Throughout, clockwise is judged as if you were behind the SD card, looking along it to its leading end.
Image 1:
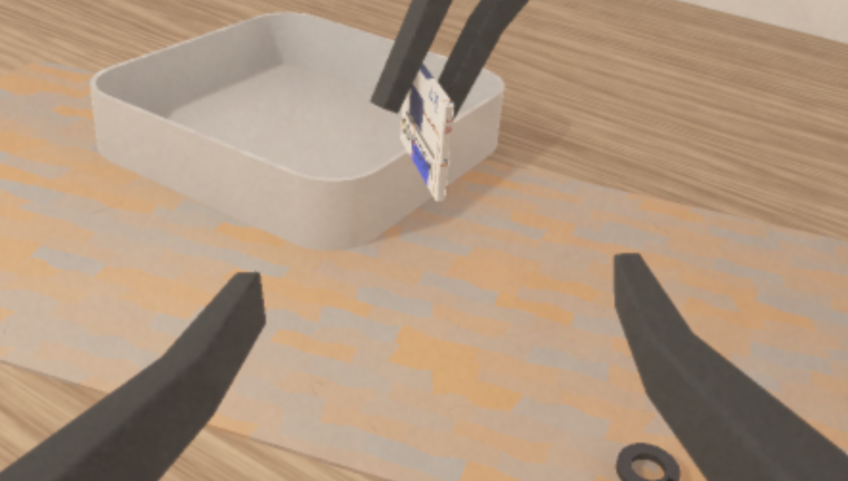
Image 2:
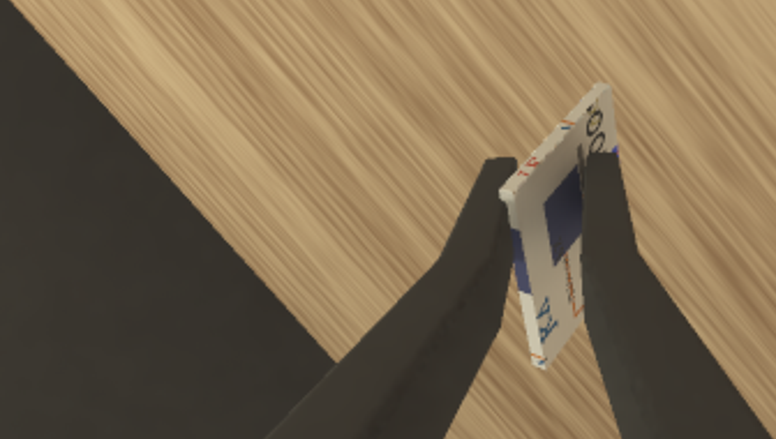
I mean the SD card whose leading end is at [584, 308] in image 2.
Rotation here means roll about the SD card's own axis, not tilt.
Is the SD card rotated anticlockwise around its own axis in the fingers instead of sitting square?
No

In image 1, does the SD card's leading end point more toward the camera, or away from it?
Toward

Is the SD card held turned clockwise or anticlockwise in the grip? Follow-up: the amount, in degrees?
30.4° clockwise
